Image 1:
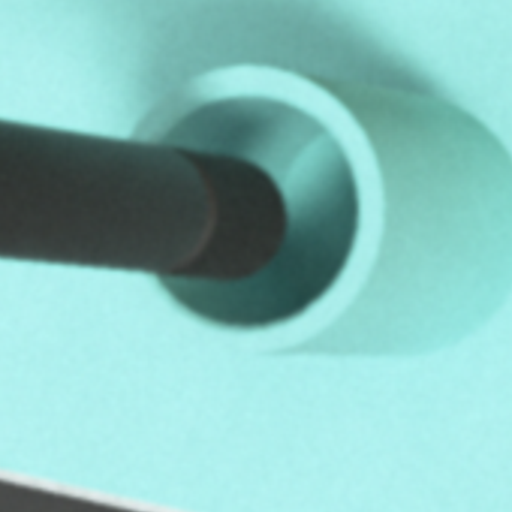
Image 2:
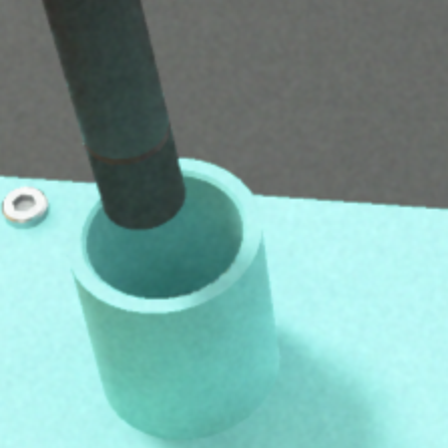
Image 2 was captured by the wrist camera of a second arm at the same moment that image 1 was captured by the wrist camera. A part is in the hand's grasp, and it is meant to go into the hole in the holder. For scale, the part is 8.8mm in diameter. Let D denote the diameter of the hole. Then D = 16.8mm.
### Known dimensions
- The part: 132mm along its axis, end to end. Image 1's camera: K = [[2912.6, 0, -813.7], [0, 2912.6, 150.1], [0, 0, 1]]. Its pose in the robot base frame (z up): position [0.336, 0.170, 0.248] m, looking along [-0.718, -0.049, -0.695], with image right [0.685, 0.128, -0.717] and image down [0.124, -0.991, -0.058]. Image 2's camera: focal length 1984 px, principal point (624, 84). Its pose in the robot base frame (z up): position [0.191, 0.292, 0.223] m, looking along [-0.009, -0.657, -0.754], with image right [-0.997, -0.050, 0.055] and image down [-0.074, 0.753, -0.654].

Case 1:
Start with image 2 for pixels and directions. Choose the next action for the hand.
It's lined up and straight, so guide it straight in.
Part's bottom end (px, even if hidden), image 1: (232, 219)
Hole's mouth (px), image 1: (240, 209)
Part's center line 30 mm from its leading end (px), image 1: (25, 192)
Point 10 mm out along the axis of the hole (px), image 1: (174, 203)
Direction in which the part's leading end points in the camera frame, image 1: [0.70, 0.07, 0.71]
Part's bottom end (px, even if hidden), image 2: (145, 202)
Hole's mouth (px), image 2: (164, 233)
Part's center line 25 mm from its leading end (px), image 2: (105, 49)
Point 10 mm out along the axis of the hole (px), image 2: (153, 176)
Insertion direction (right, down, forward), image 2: [-0.06, 0.65, 0.75]
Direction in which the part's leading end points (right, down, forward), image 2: [-0.03, 0.64, 0.77]
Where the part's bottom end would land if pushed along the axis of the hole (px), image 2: (150, 227)
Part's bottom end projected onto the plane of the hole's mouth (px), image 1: (261, 222)
